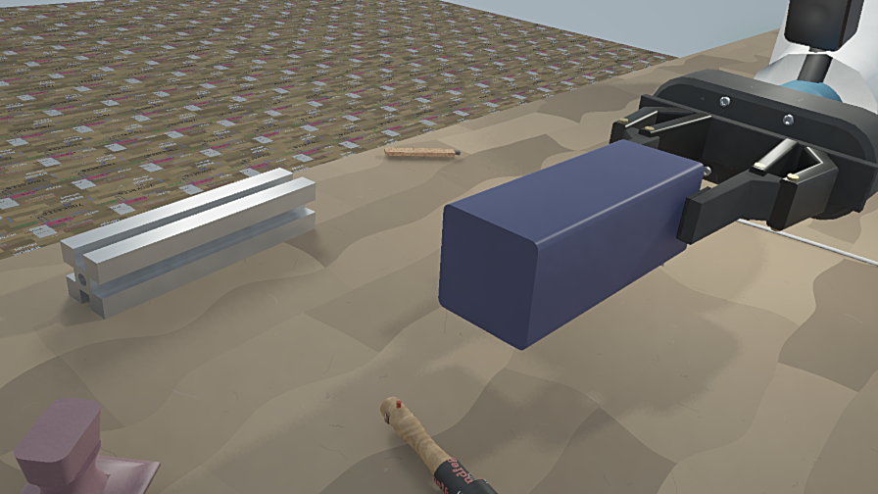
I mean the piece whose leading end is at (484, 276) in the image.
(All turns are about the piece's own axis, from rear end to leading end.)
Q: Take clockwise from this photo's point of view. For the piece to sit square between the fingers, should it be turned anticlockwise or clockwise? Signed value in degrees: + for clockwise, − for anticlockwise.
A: +2
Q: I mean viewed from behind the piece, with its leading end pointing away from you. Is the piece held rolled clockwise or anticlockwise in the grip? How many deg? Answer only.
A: clockwise, 2 deg
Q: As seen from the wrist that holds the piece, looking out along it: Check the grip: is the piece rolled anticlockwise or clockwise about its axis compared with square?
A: clockwise
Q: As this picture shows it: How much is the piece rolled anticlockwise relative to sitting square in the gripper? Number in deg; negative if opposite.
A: +2
